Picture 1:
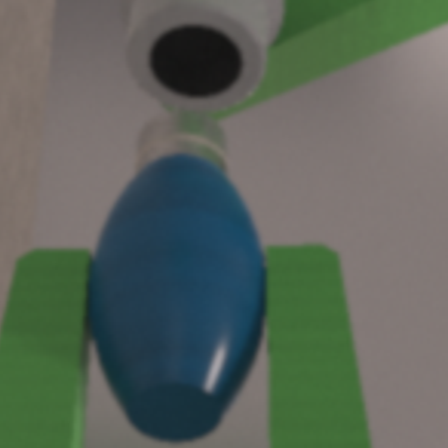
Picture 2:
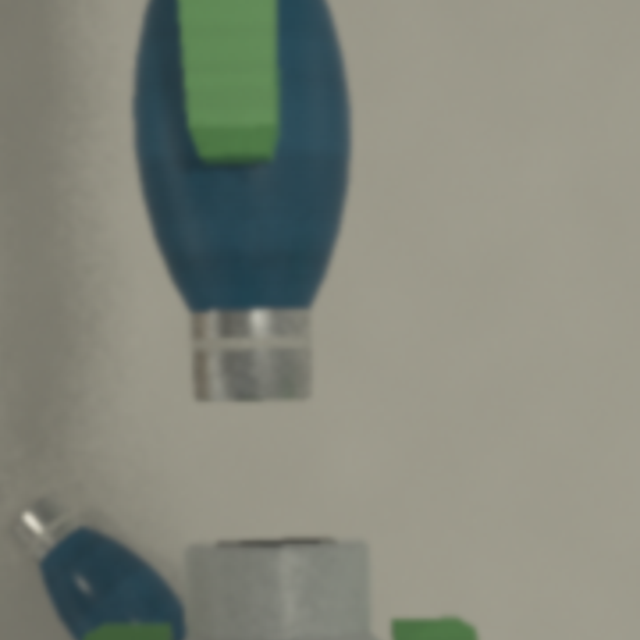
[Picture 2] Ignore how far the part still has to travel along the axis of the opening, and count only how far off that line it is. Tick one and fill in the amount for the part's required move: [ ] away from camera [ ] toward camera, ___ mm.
Toward camera, 0.7 mm

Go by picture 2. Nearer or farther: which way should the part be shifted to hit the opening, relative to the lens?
Nearer

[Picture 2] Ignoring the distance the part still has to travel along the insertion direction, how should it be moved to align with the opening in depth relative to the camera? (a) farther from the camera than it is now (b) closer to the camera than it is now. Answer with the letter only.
b

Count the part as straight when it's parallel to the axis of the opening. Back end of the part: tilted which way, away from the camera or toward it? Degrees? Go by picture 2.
Toward the camera, 3°

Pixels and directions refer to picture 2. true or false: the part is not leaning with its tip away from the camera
false

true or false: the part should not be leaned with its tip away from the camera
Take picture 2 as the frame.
true

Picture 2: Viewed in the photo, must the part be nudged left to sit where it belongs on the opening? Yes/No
No

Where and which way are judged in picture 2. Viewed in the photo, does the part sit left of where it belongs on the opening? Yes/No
Yes

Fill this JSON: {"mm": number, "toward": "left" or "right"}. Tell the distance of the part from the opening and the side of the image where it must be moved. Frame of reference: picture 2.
{"mm": 1.3, "toward": "right"}
